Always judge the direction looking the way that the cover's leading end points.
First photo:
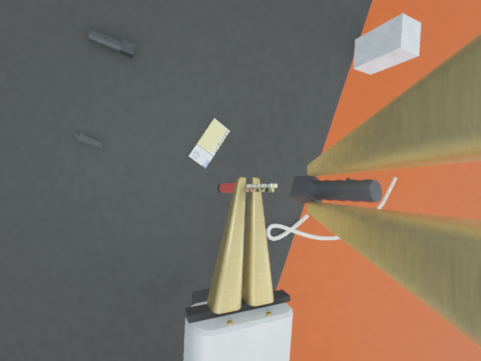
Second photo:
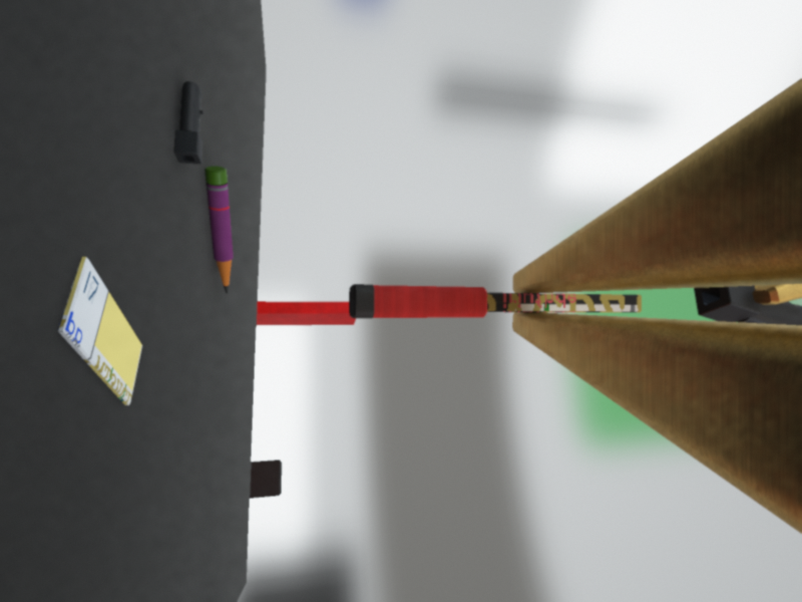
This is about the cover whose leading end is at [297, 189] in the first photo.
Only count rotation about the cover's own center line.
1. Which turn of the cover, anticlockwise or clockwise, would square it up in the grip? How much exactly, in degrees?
anticlockwise, 22°
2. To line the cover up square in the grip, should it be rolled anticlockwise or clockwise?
anticlockwise
